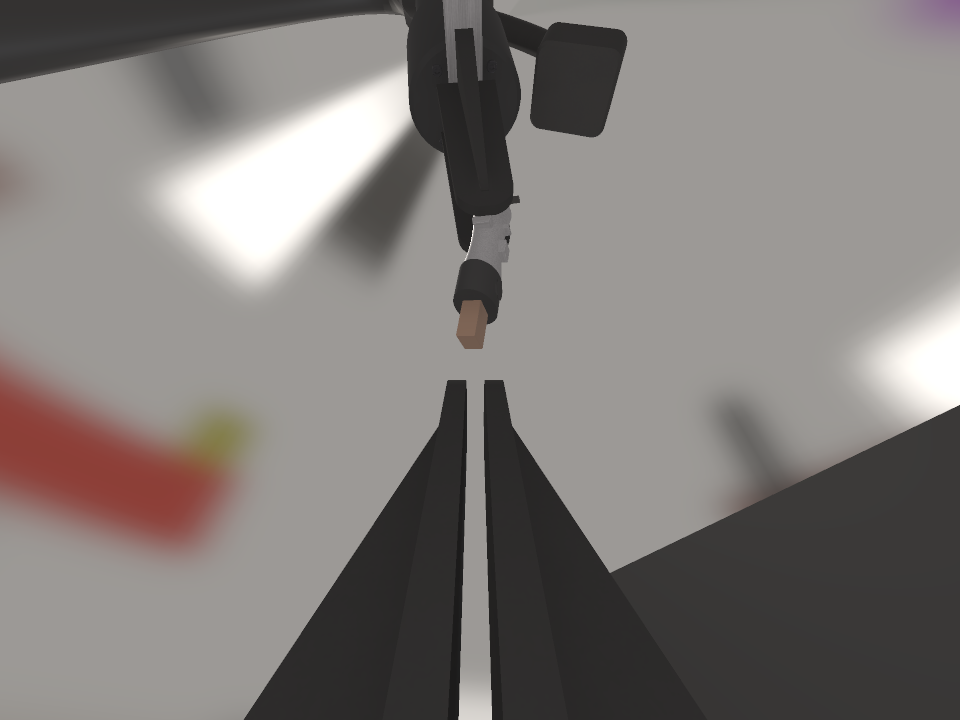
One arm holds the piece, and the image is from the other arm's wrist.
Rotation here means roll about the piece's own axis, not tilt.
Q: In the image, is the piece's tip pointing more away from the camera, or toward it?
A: toward

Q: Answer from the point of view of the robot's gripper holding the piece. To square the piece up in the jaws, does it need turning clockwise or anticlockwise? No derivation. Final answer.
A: anticlockwise

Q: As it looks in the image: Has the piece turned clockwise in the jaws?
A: no
